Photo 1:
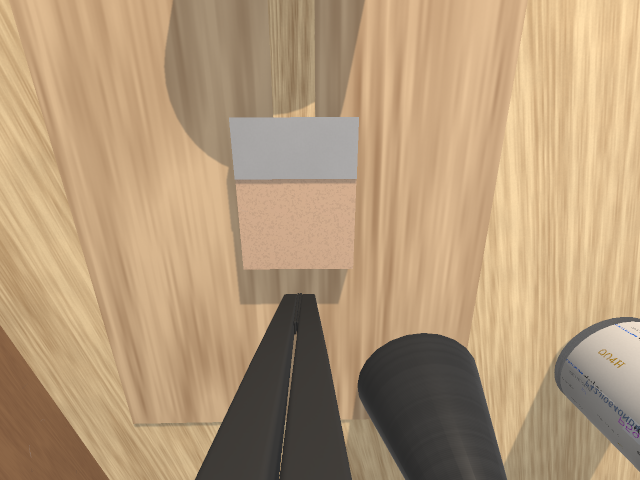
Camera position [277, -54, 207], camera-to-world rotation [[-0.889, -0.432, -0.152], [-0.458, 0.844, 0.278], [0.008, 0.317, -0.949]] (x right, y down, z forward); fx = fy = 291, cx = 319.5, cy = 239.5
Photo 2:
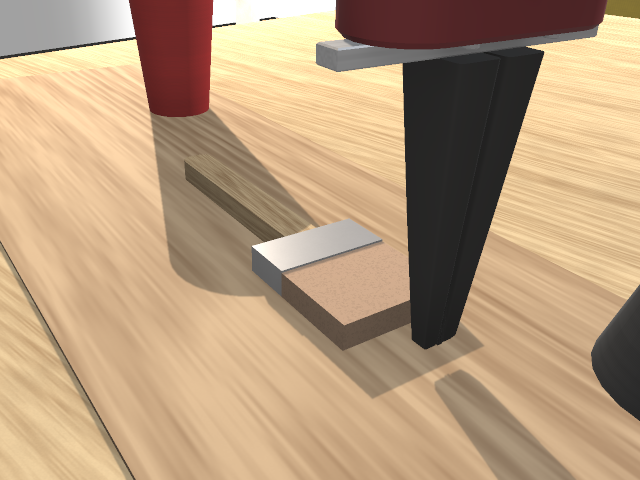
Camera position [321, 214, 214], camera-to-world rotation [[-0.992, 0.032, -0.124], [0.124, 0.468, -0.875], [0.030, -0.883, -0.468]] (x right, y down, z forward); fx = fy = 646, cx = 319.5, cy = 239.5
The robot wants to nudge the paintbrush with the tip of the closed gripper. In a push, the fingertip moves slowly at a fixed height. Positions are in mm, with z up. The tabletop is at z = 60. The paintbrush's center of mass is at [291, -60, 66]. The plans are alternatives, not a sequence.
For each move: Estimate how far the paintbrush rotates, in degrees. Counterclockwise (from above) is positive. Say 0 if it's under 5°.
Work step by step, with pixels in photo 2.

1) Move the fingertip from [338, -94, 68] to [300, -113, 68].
Center of mass: [301, 243]
Path: [205, 211] to [275, 195]
Looking along the push, its line passes 52 mm left of the center of mass.
Pushing on the left turns it clockwise.
Answer: -20

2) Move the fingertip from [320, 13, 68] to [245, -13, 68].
Center of mass: [301, 243]
Path: [244, 331] to [418, 286]
Looking along the push, its line passes 59 mm right of the center of mass.
Pushing on the right turns it counterclockwise.
Answer: 27
